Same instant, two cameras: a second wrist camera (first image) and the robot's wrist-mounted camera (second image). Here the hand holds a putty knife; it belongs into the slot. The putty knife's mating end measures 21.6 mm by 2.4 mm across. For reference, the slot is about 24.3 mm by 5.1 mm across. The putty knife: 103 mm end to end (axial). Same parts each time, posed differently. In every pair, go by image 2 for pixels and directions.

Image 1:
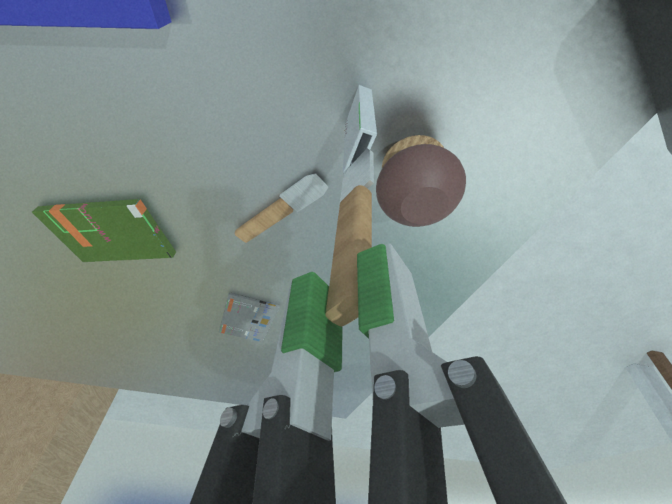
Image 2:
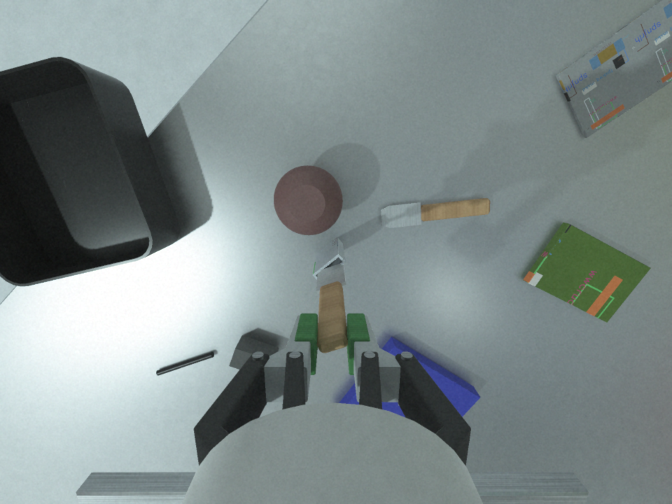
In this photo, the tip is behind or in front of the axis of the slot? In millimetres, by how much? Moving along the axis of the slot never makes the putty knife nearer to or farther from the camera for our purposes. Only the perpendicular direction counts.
In front, 1 mm
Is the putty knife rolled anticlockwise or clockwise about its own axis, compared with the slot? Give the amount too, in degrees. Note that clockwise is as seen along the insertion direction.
Clockwise, 20 degrees
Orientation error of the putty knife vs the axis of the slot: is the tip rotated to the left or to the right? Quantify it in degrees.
0 degrees
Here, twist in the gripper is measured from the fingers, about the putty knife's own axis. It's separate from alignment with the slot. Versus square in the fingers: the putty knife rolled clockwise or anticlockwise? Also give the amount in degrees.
Anticlockwise, 20 degrees
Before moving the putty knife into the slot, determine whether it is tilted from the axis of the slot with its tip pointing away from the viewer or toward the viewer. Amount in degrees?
Toward, 4 degrees
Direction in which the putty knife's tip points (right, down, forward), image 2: [-0.01, -0.34, 0.94]

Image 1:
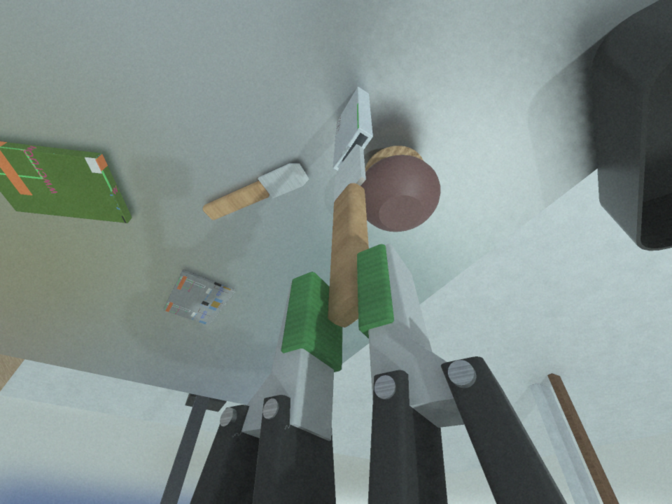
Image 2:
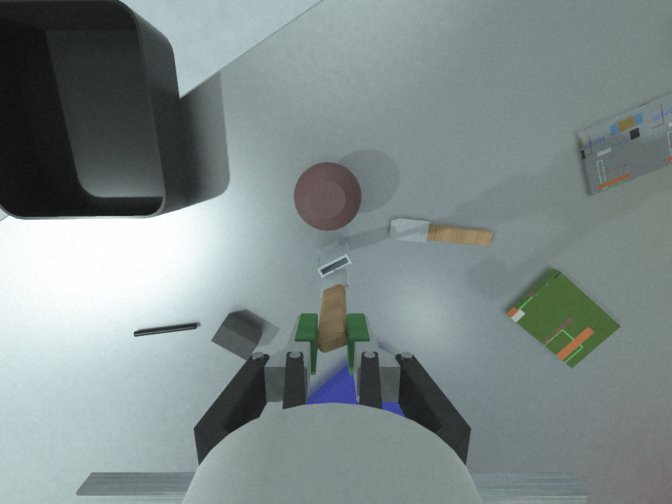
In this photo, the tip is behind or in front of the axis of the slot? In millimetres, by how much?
Behind, 3 mm
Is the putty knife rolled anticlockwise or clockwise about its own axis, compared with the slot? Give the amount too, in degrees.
Clockwise, 4 degrees
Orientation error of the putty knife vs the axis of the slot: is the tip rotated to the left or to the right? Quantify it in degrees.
Right, 2 degrees
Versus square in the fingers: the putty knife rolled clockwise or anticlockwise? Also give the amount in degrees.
Anticlockwise, 24 degrees
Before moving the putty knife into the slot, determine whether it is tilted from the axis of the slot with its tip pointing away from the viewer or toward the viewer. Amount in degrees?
Toward, 1 degree
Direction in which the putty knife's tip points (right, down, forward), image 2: [0.02, -0.30, 0.96]
